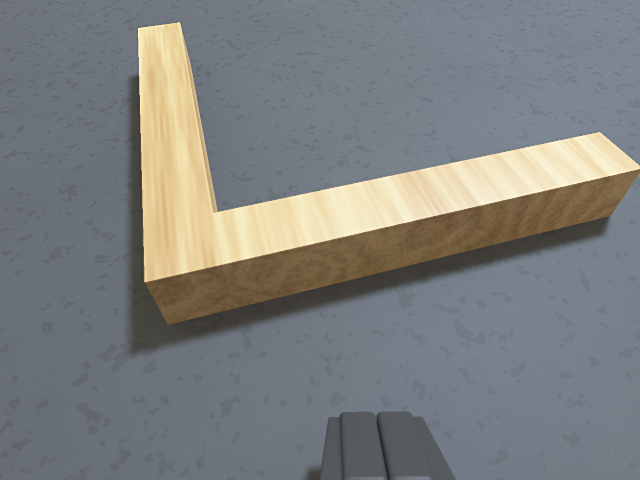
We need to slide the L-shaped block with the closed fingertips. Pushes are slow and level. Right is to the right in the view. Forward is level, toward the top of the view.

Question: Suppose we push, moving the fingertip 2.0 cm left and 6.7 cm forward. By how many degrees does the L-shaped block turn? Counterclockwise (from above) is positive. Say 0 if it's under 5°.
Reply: 0

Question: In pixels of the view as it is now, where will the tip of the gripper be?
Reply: (296, 222)

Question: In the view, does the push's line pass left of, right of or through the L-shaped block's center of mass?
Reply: Through it
